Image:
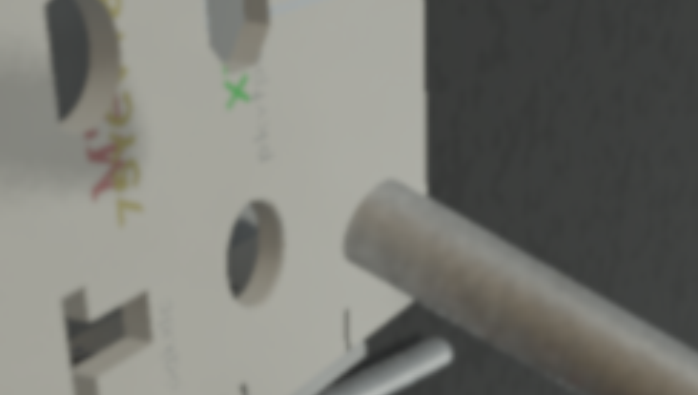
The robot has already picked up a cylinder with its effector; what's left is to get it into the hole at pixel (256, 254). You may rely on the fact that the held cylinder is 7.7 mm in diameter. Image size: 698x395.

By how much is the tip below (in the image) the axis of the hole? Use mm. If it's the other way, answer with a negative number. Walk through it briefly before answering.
Tip at (373, 220), hole at (256, 254)
Gap along the axis ≈ 12.5 mm
Pushed straight in, it lands at (221, 192)
Its miss has a component of 54.5 px toward the top of the picture
Scale that way ≈ 12.16 px/mm
Offset = 54.5 / 12.16 = 4.5 mm
Answer: -4.5
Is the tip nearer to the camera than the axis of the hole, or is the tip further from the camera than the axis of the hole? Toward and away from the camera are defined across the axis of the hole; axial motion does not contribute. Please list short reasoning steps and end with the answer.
Tip at (373, 220), hole at (256, 254)
Gap along the axis ≈ 12.5 mm
Pushed straight in, it lands at (221, 192)
Its miss has a component of 43.4 px nearer to the camera
Scale that way ≈ 6.38 px/mm
Offset = 43.4 / 6.38 = 6.8 mm
Answer: Nearer
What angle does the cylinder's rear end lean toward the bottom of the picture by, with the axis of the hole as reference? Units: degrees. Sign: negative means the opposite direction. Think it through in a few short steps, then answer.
Tip at (373, 220)
20 mm back along its center line: (590, 346)
If it were straight, that would be at (617, 266)
The difference has a component of 83.0 px toward the bottom of the picture
At about 12.48 px/mm, that's 83.0 / 12.48 = 6.7 mm
Its rear end leans asin(6.7 / 20) = 20° that way, so its tip points toward the top of the picture
Answer: 20
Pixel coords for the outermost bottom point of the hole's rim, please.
(249, 307)
